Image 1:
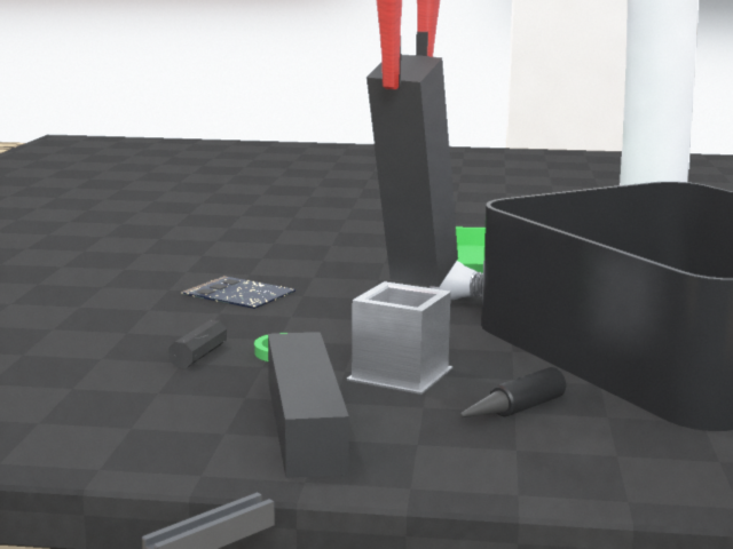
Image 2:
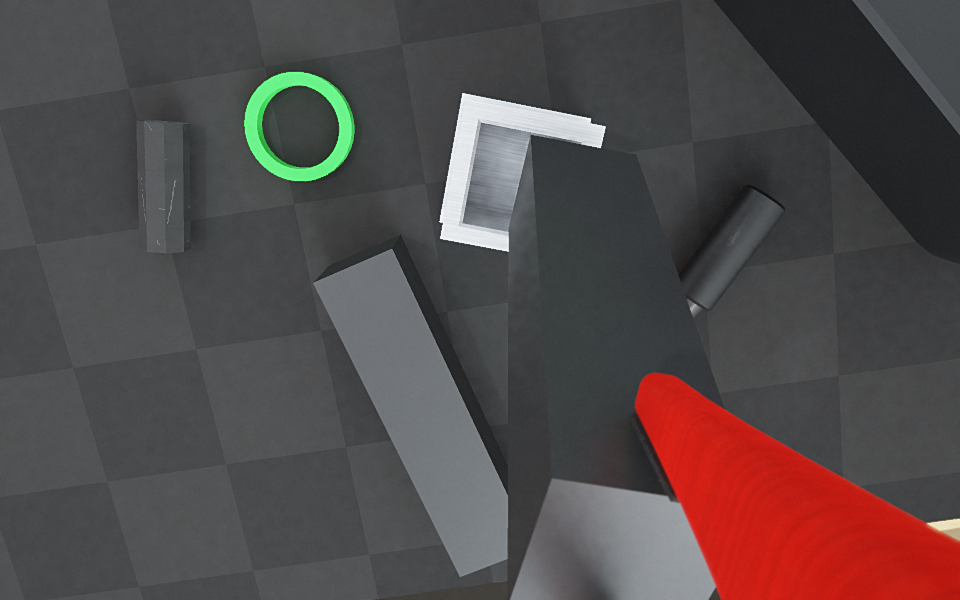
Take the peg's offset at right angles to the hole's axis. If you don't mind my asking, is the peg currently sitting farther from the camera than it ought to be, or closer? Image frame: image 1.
closer
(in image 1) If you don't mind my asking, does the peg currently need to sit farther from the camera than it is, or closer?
farther
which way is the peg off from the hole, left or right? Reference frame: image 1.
right
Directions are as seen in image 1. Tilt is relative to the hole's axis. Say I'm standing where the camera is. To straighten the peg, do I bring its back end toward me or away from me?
Away
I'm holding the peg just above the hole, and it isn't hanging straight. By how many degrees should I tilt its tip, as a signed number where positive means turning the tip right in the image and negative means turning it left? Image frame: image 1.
-6°
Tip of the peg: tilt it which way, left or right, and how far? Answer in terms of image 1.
6° to the left
